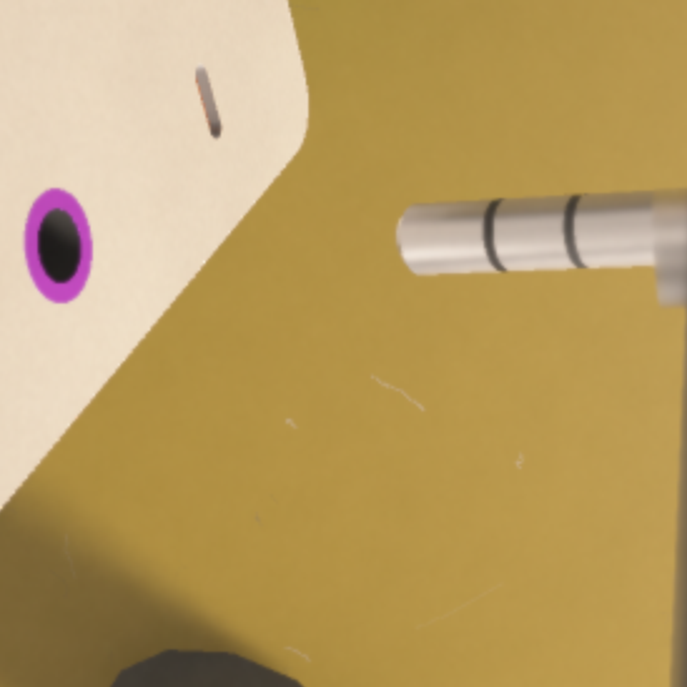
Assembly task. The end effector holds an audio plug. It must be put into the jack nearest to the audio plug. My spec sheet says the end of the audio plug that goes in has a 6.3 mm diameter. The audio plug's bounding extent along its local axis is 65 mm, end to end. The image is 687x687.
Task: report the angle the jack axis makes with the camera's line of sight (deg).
58°
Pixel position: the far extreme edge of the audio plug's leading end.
(421, 239)
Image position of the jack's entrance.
(59, 246)
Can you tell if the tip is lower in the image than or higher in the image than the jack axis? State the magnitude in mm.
Higher, 0.3 mm
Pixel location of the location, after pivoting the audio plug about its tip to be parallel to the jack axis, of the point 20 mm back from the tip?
(629, 237)
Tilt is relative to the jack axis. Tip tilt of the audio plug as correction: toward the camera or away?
As correction, the tip should be tilted 11° toward the camera.
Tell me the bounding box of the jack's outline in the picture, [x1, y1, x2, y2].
[36, 208, 81, 283]
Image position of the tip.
(409, 239)
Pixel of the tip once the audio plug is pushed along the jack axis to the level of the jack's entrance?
(63, 242)
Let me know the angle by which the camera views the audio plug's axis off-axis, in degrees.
60°
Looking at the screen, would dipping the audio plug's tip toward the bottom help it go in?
No
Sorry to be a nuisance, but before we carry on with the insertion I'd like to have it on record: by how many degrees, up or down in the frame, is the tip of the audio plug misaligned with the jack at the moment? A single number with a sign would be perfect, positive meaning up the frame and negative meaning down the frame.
-2°
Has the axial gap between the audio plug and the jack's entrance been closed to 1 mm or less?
No
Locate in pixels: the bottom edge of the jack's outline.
(61, 283)
